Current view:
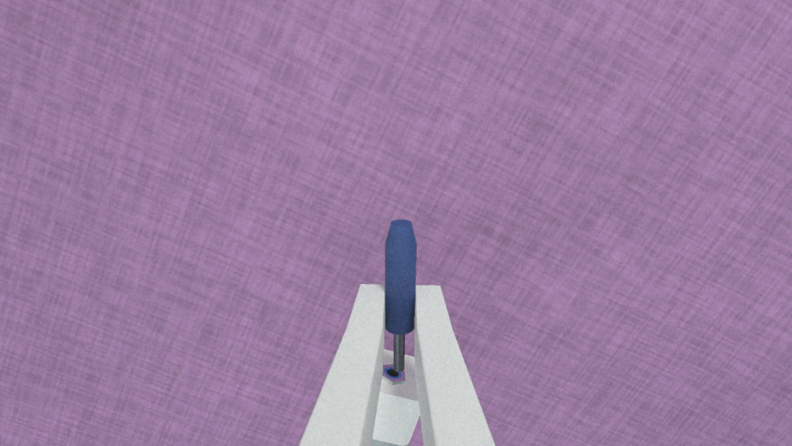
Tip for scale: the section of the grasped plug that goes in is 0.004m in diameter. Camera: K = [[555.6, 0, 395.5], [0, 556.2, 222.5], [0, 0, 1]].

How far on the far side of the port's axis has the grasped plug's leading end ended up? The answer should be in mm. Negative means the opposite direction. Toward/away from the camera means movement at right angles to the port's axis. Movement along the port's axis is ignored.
-9

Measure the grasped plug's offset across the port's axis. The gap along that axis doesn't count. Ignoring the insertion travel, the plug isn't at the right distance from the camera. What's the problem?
It's too close to the camera.

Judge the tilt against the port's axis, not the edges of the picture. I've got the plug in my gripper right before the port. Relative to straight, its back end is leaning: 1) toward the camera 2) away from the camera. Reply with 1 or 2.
1

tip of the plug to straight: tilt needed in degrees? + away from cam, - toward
-6°

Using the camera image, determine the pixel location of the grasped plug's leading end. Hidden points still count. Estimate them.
(398,369)

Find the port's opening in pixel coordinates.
(392,372)

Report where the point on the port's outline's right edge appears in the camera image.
(398,375)

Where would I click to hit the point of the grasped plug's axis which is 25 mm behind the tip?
(399,308)

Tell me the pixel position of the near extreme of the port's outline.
(391,376)

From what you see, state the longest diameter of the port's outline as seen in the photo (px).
13

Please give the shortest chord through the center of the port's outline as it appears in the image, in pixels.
7

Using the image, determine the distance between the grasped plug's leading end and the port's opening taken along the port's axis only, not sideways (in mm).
8

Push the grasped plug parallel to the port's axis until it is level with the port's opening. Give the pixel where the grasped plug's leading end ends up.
(392,388)
